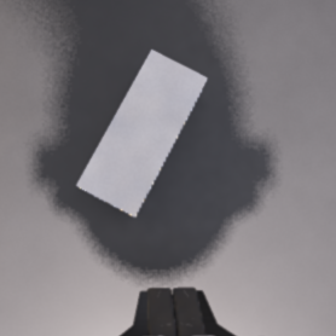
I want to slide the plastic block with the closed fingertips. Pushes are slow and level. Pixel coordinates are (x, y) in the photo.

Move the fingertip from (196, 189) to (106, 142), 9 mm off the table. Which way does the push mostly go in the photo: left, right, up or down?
left

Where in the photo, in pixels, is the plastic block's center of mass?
(143, 137)

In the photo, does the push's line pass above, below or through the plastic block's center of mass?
Below it

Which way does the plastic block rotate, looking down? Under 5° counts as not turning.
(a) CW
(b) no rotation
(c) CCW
a
